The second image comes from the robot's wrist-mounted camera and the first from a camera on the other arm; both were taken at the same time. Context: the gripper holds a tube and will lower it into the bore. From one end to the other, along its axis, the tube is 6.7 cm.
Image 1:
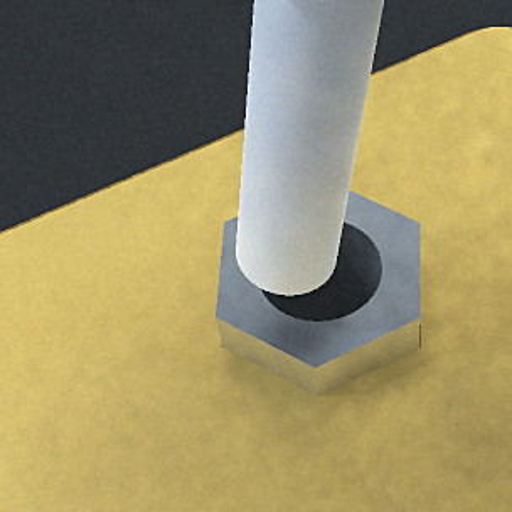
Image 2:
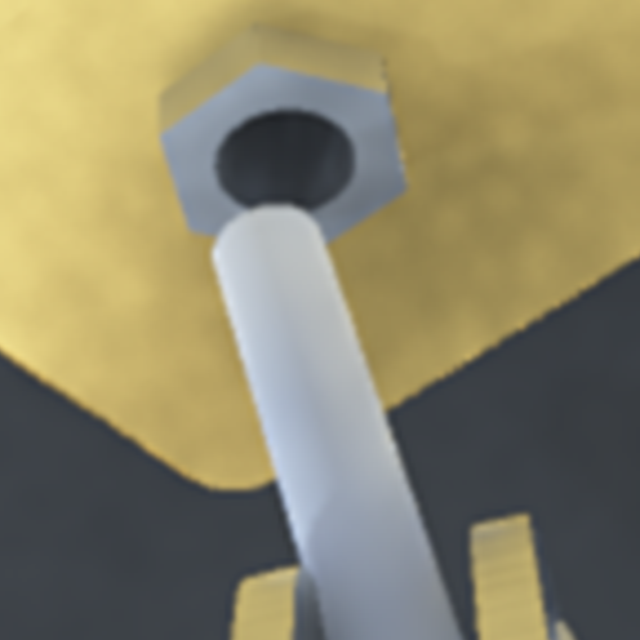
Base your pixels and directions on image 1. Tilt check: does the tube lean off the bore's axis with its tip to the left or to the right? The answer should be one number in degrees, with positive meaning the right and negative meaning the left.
-9

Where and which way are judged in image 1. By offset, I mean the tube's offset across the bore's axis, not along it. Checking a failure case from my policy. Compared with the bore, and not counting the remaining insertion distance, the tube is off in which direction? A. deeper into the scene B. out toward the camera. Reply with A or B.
B

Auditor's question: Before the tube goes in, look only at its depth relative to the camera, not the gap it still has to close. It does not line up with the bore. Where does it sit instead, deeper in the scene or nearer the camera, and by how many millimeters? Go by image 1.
Nearer the camera, 2.5 mm

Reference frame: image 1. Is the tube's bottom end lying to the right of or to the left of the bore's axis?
left

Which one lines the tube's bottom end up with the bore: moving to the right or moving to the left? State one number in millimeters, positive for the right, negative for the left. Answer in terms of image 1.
2.8

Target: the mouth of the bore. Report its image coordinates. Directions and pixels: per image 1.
(319, 269)

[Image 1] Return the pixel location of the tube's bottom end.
(286, 253)

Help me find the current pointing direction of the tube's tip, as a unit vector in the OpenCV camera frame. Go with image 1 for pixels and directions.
[-0.15, 0.49, 0.86]

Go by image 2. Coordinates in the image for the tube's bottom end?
(267, 248)

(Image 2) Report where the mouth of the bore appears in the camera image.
(285, 163)

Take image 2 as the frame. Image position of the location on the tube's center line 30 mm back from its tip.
(356, 524)

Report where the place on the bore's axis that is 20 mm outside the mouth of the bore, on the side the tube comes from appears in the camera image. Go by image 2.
(303, 342)

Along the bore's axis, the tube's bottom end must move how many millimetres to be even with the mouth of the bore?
6.3 mm

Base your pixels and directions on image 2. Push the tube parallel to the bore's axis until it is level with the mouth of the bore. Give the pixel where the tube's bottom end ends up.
(263, 194)

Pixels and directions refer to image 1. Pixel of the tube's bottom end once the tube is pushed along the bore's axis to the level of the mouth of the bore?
(291, 294)

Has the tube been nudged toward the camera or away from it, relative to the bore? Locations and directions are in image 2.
Away from it

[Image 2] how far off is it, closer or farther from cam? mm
farther, 3.1 mm
